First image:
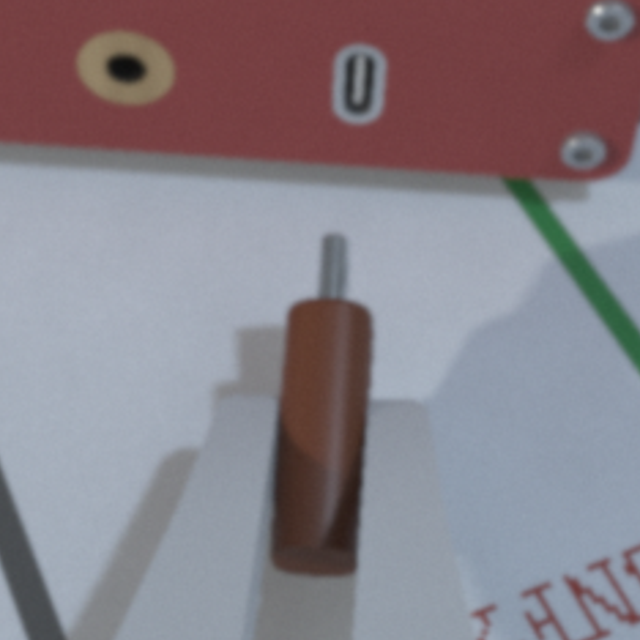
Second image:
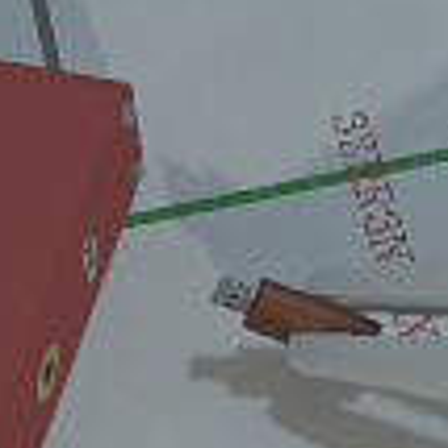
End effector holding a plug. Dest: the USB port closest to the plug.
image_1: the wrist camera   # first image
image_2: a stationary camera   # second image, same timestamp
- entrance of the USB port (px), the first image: (359,84)
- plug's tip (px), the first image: (336,250)
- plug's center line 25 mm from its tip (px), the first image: (318,509)
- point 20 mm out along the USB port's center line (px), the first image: (349,224)
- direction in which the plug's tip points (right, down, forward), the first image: [0.05, -0.89, 0.46]
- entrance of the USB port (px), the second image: (90,258)
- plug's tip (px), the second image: (215,288)
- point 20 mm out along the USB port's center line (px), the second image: (198,279)
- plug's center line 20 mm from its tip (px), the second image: (320,328)
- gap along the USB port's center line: 23.6 mm
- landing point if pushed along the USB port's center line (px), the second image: (88,263)
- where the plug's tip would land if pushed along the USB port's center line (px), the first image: (348,83)
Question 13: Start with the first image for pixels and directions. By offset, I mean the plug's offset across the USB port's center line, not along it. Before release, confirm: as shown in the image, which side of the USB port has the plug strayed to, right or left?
Left
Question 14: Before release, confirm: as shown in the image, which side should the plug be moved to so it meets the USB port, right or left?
Right
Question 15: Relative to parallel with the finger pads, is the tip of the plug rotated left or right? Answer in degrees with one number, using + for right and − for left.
1
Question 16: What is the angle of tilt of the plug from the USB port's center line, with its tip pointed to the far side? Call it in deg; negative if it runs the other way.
-18
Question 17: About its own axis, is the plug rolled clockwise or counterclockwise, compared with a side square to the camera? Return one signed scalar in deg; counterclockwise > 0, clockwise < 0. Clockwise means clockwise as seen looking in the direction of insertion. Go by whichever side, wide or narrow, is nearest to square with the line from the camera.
3
